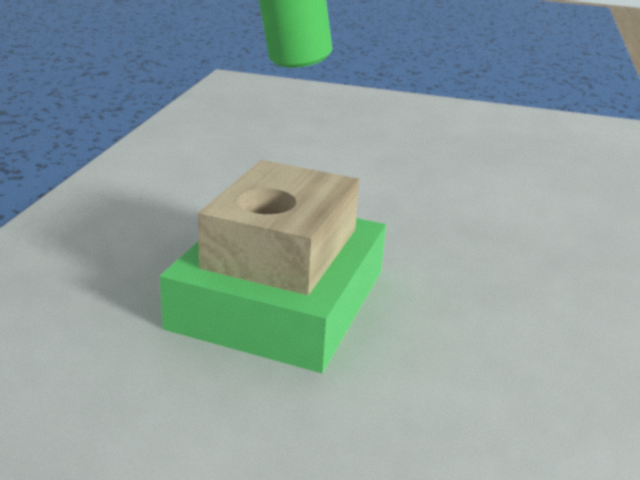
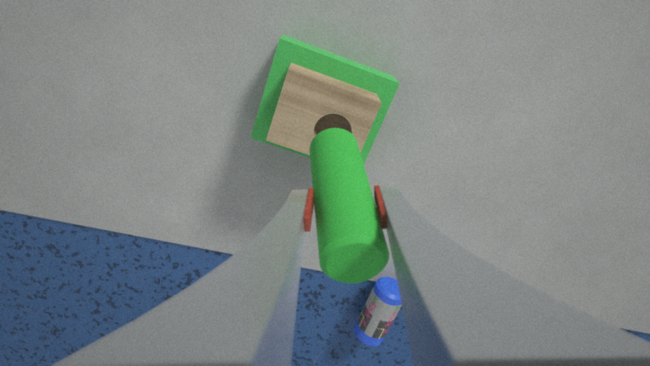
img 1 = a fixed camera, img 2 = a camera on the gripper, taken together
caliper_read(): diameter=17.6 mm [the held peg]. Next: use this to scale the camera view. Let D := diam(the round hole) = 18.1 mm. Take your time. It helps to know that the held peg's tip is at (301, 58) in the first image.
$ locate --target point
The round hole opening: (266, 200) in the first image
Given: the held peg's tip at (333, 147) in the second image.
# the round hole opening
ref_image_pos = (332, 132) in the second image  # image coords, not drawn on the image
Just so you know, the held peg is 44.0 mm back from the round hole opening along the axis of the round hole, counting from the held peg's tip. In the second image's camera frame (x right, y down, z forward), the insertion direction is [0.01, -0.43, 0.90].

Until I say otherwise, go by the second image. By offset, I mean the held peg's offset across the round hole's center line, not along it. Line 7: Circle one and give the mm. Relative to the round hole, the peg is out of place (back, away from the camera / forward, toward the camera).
Forward, toward the camera, 9 mm

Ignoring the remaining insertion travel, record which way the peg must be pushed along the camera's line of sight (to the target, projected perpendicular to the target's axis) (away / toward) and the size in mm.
Away, 9 mm

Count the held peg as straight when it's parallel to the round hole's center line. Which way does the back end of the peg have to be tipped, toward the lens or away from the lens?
Toward the lens
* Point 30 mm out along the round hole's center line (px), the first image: (268, 106)
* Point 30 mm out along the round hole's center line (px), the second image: (334, 155)
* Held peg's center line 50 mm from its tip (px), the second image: (352, 246)
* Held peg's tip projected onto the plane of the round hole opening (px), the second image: (331, 114)
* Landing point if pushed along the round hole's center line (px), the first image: (295, 201)

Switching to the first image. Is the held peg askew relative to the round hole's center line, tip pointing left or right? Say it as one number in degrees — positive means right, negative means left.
11

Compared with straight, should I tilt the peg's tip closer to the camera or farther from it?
Closer to the camera.

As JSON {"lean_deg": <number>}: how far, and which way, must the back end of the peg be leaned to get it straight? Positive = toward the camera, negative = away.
{"lean_deg": -4}
